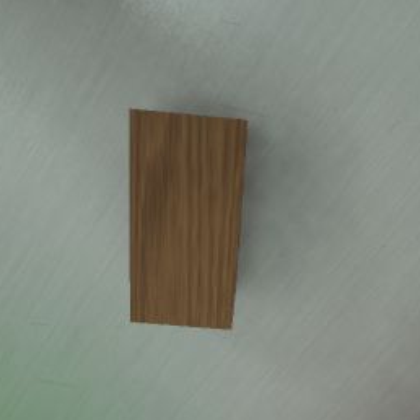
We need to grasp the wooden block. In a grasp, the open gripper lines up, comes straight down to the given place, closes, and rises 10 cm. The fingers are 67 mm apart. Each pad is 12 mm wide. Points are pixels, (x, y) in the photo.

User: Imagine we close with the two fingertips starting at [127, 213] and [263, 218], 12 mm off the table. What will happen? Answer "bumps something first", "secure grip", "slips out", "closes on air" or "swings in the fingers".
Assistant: secure grip
